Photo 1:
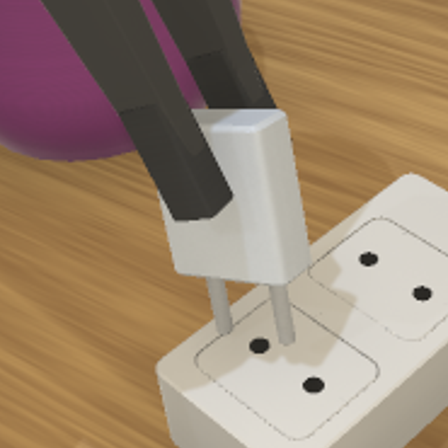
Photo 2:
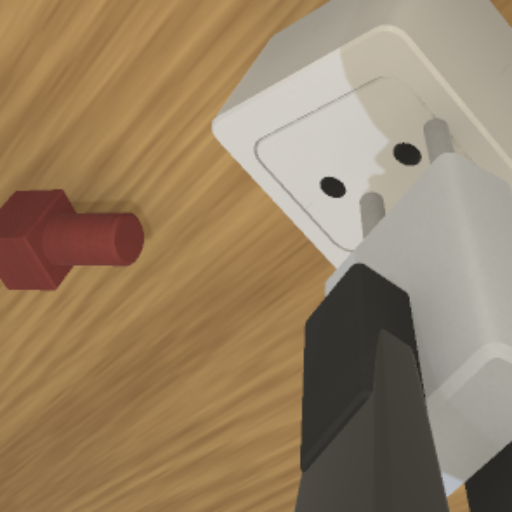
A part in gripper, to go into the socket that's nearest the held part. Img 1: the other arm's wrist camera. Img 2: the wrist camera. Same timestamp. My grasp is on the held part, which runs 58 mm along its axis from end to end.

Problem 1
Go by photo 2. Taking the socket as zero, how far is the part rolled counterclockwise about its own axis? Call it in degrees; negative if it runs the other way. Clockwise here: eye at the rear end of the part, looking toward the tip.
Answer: 14

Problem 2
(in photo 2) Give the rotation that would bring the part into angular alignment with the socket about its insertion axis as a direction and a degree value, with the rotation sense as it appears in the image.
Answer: clockwise 14 deg

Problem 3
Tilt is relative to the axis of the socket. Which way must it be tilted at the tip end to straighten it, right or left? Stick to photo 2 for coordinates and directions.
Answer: right

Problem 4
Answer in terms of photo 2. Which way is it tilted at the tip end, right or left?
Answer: left

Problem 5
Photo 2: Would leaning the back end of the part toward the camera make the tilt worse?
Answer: Yes

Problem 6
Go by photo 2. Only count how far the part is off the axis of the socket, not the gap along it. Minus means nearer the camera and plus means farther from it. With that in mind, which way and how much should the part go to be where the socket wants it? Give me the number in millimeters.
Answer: +8.7 mm

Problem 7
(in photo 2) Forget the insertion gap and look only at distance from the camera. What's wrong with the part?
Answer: Too close to the camera.

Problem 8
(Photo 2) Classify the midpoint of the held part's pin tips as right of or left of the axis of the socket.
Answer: right

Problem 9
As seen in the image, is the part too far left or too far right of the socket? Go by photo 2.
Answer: Too far right
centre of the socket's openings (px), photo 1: (286, 365)
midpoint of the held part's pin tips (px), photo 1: (256, 336)
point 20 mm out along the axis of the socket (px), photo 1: (281, 311)
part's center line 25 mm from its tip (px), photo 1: (238, 246)
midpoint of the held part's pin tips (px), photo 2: (402, 164)
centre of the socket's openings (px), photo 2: (368, 171)
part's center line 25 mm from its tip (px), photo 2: (419, 262)
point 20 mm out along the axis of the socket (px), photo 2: (332, 247)
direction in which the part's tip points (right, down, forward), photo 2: [-0.03, -0.50, 0.86]
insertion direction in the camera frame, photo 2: [0.34, -0.55, 0.77]
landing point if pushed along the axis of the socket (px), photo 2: (407, 152)
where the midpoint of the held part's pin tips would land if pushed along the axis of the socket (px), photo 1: (257, 345)

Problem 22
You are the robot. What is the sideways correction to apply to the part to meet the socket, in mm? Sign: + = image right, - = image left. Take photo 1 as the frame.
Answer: +6.8 mm

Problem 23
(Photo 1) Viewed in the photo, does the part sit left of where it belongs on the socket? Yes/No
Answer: Yes

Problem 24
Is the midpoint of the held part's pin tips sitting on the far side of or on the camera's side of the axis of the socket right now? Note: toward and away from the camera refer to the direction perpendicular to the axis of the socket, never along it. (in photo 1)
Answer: far side

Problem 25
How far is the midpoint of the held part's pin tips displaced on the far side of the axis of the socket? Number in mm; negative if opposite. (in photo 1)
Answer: 7.4
